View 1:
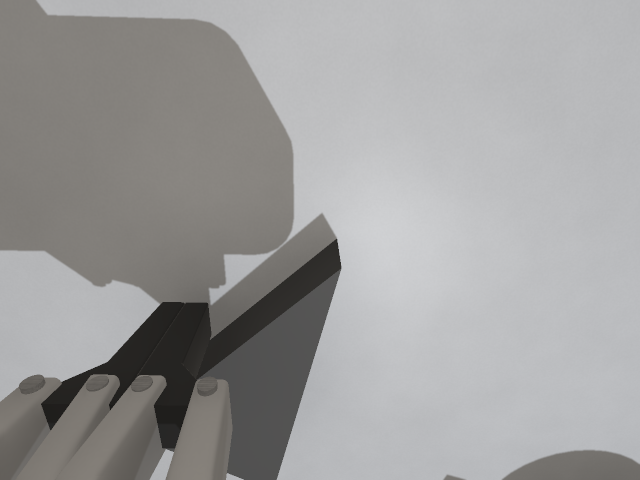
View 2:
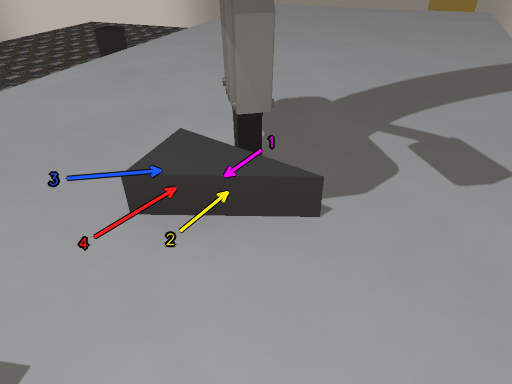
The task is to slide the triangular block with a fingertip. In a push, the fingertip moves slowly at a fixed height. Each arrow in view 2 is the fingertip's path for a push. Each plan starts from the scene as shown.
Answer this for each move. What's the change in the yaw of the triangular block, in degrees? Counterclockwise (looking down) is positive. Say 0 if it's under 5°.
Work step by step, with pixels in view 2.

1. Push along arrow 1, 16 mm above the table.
Center of mass: (207, 176)
Path: (260, 150) to (225, 175)
Looking along the push, its line passes 12 mm left of the center of mass.
Pushing on the left turns it clockwise.
Answer: -31

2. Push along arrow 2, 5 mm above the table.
Center of mass: (207, 176)
Path: (181, 230) to (227, 192)
Looking along the push, its line passes 12 mm right of the center of mass.
Pushing on the right turns it counterclockwise.
Answer: 19
